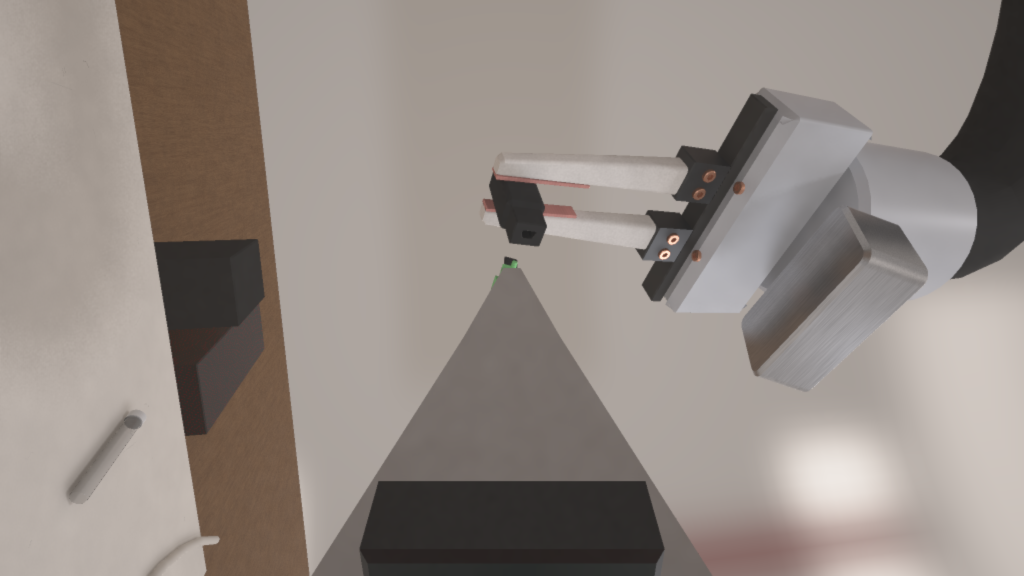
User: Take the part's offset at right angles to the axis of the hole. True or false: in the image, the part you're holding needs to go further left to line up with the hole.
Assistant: False
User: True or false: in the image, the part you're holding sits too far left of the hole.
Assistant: True
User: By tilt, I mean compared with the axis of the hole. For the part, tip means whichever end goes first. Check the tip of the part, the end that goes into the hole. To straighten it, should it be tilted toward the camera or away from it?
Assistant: Toward the camera
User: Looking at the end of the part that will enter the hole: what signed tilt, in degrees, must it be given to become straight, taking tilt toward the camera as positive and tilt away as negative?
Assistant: 20.3°
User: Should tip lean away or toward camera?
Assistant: toward
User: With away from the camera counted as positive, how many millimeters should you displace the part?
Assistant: 1.9 mm
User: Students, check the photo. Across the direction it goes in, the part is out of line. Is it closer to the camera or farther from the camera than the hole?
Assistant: Closer
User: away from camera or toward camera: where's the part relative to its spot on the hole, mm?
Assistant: toward camera, 1.9 mm
